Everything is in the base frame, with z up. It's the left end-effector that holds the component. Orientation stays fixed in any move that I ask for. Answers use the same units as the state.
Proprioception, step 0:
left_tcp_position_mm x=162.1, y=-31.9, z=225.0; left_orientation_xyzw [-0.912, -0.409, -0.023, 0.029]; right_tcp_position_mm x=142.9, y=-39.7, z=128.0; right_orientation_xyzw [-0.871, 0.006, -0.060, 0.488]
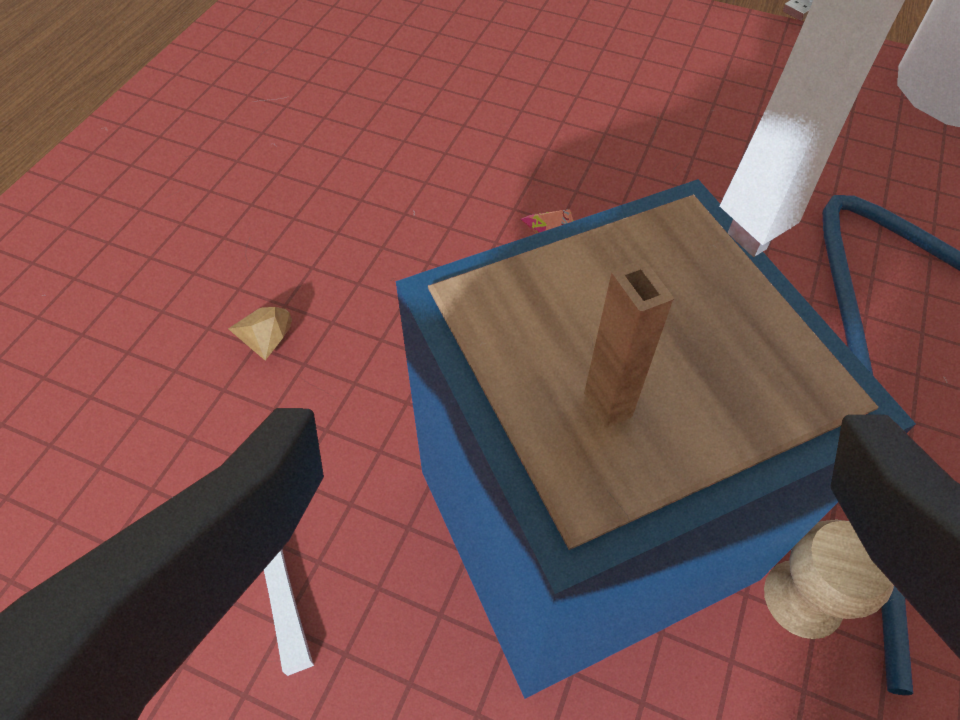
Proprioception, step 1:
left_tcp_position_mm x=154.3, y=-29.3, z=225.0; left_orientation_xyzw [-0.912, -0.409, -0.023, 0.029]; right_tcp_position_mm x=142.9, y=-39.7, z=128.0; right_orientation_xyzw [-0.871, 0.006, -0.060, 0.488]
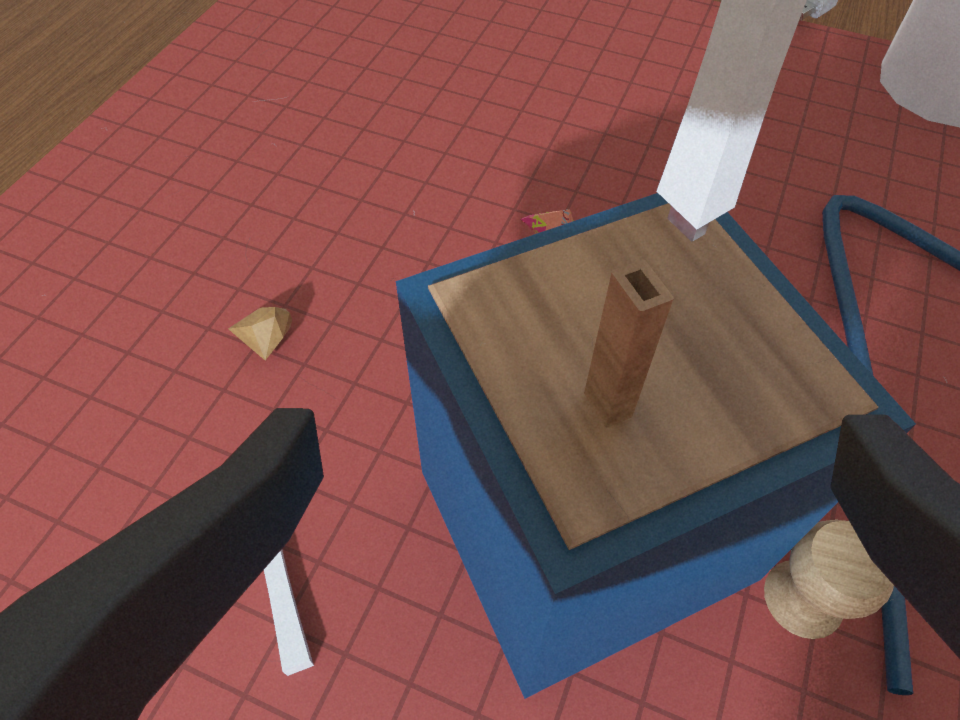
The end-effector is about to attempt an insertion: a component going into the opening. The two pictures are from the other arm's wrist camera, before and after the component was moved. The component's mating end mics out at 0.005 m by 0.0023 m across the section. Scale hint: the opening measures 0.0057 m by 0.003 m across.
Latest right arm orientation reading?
[-0.871, 0.006, -0.060, 0.488]
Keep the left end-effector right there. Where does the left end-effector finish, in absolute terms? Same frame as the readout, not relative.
x=154.3, y=-29.3, z=225.0
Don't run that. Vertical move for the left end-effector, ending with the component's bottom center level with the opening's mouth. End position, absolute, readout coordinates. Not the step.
x=154.3, y=-29.3, z=208.8
